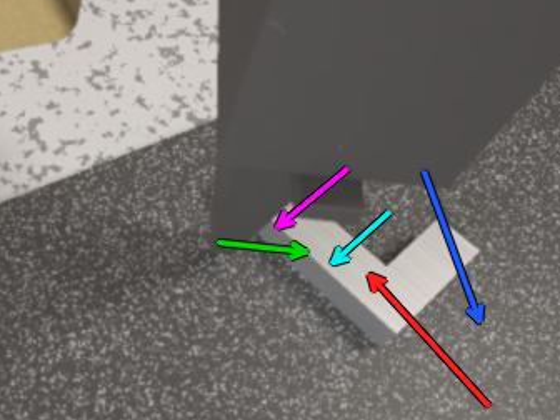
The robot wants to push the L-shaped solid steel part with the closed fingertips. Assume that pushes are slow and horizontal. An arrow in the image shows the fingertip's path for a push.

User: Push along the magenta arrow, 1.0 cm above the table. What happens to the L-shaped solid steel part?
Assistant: It slides, and turns counterclockwise by about 25° (seen from above).
